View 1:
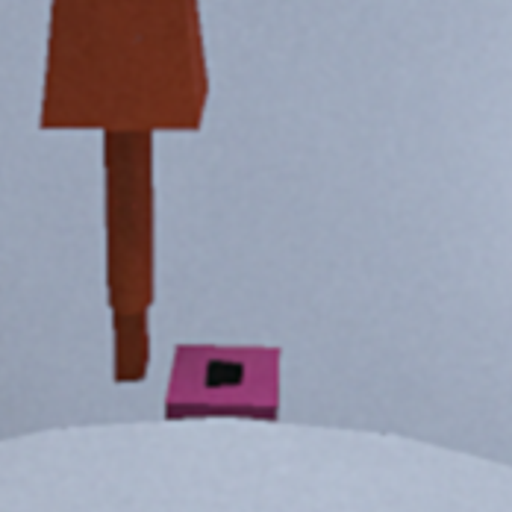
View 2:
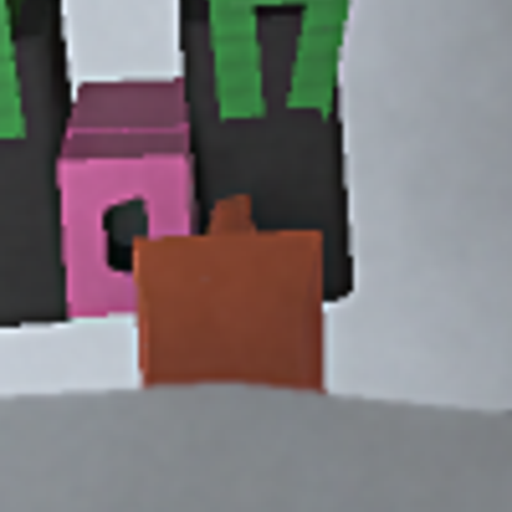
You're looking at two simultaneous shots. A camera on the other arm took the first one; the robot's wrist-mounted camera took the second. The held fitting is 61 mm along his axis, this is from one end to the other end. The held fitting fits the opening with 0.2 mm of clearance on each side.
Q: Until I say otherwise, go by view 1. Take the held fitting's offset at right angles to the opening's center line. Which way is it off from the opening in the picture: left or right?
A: Left

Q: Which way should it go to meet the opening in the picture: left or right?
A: Right
